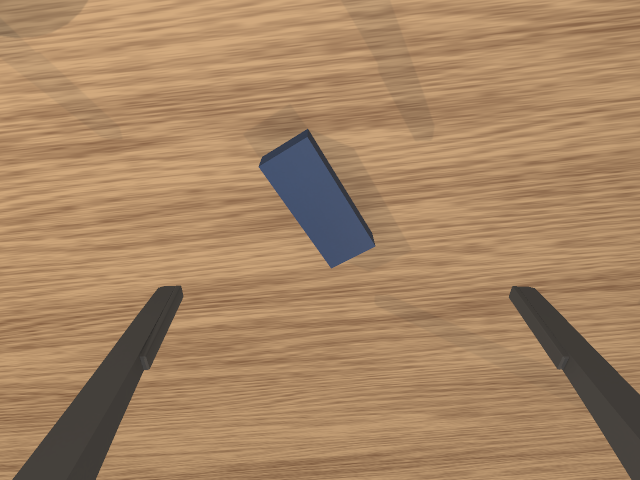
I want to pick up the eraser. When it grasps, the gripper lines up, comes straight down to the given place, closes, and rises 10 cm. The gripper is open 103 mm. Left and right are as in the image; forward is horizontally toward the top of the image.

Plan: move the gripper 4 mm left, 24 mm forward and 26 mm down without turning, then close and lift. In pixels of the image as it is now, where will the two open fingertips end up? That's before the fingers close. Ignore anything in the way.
[180, 187] and [481, 189]

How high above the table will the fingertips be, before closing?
21 mm

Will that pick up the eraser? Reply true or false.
false
